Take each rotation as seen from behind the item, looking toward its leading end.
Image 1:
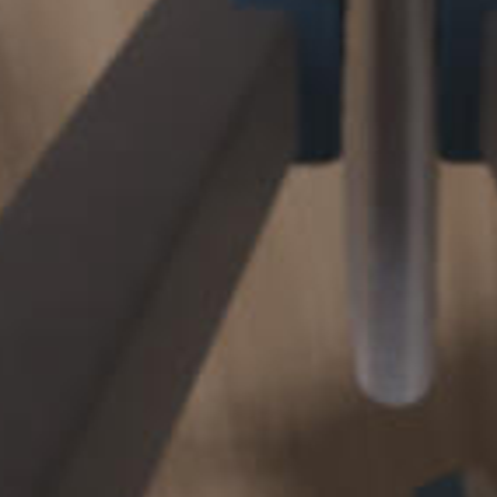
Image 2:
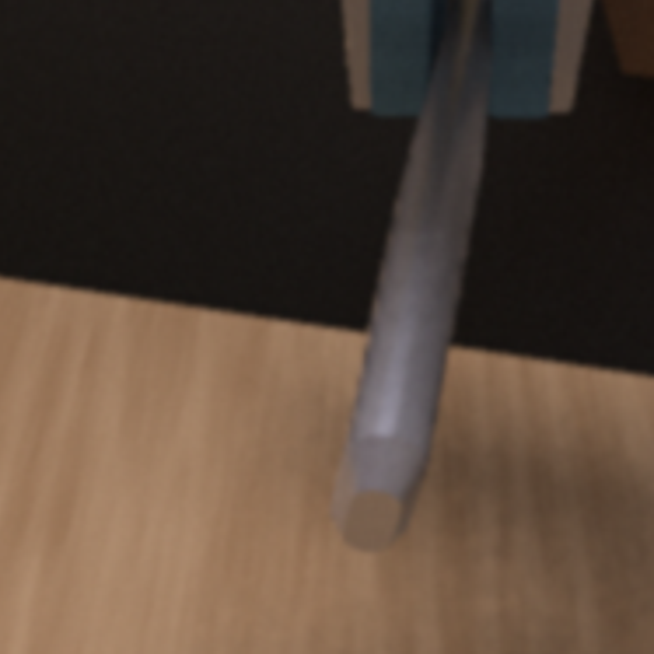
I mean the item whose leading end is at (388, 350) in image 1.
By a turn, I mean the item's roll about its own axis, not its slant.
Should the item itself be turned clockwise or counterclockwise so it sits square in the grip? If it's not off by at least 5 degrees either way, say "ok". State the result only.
clockwise
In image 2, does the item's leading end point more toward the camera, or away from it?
toward
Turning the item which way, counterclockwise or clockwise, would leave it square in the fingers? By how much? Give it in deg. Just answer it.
10.3 degrees clockwise
